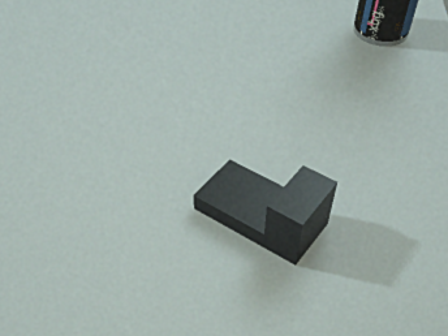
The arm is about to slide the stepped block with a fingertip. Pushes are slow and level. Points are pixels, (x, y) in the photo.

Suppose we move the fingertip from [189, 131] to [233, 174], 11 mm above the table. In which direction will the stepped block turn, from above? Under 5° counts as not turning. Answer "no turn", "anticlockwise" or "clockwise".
no turn
